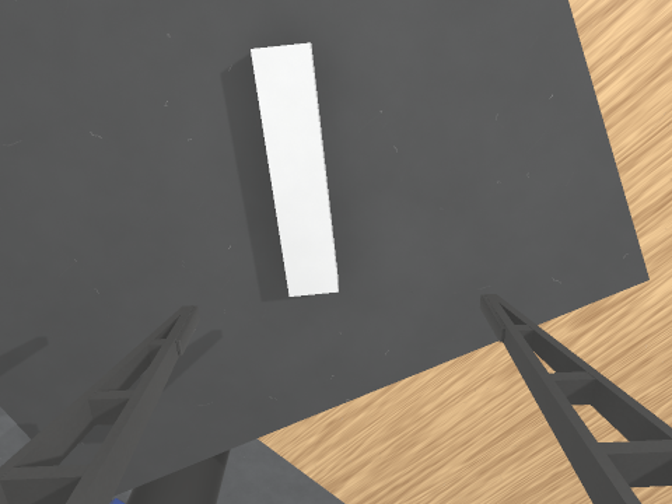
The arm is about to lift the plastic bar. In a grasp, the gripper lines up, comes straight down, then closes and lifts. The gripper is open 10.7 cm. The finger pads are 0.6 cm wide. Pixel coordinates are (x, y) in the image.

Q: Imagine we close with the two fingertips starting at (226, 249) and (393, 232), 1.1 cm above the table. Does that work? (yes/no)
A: yes
